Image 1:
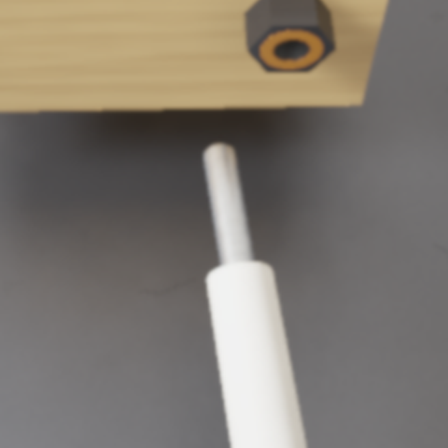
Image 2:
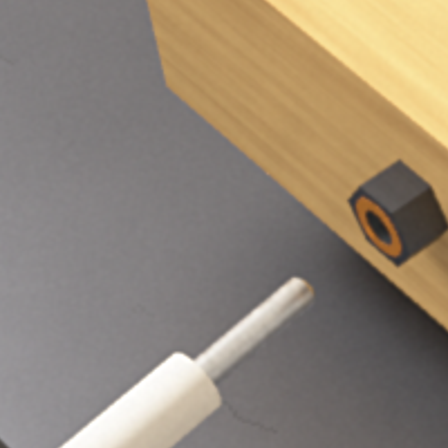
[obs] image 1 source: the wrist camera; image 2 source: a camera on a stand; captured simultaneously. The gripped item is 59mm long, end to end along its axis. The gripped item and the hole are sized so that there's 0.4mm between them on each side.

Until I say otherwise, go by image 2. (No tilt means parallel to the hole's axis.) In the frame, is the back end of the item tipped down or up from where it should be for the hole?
down

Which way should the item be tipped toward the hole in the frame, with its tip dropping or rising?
dropping

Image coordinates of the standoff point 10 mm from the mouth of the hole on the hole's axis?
(310, 274)

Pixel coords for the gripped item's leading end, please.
(306, 288)

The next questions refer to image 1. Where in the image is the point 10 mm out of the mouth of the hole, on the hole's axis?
(298, 118)

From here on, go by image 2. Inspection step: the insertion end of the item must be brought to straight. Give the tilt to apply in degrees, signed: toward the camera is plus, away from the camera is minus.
4°

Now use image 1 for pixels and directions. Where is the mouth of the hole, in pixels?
(291, 50)

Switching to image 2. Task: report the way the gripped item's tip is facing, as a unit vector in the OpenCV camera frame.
[0.62, -0.62, 0.48]

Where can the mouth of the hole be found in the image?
(378, 227)

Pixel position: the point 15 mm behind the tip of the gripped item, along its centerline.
(215, 364)

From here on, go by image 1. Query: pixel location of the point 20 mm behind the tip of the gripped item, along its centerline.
(242, 292)

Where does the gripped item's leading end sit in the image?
(218, 150)

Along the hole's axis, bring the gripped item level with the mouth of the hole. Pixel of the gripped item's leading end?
(216, 116)

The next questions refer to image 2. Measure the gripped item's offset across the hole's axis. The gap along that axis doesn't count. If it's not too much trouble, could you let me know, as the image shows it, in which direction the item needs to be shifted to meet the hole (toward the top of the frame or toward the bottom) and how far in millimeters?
Toward the top of the frame, 1.1 mm

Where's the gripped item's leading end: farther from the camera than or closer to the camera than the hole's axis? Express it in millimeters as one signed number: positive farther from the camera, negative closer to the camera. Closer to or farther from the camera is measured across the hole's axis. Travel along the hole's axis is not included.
17.2

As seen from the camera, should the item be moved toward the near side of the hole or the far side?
near

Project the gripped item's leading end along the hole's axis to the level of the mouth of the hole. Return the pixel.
(340, 265)

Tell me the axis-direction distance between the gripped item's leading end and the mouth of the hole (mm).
5.3

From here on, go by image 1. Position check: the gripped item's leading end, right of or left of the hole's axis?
Left

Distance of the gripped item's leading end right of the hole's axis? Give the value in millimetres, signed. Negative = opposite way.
-10.2

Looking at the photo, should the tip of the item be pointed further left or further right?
It should be pointed further right.

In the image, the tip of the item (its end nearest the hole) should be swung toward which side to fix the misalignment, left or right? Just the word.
right
